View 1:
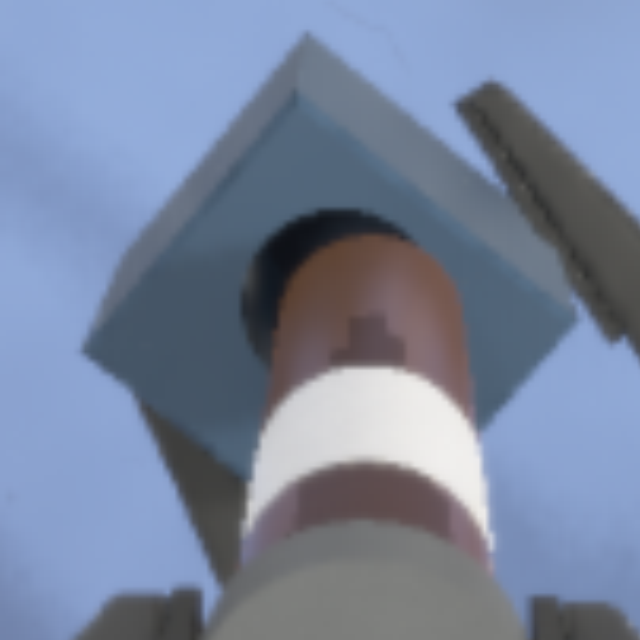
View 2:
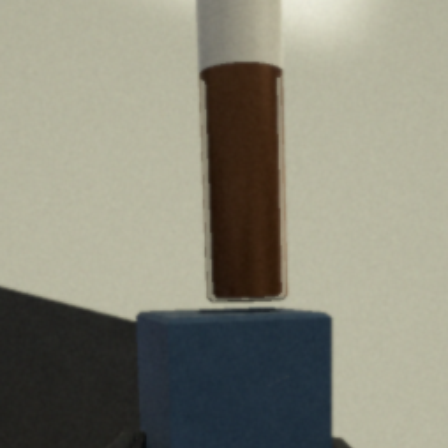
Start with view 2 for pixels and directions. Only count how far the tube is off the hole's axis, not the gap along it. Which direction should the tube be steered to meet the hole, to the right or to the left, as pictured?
It should be steered to the left.

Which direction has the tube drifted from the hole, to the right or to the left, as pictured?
It has drifted to the right.

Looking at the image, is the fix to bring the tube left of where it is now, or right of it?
The fix is to bring it left.

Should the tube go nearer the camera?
No

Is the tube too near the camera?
Yes
